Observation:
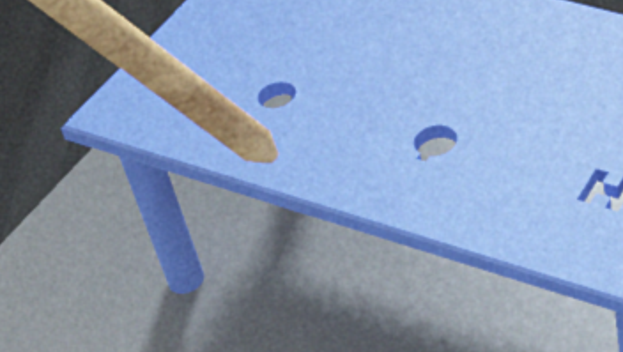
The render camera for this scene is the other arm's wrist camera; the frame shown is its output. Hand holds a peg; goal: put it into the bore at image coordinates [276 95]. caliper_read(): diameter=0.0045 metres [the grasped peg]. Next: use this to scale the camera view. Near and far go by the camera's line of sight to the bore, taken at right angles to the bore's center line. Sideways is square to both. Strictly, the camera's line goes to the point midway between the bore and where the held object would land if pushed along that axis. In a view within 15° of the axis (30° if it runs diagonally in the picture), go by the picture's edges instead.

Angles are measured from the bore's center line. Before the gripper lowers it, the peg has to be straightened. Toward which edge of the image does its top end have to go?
Right
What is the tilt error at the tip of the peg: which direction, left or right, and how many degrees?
Right, 31.0°
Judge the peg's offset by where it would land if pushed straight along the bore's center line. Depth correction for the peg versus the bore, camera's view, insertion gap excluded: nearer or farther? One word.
farther
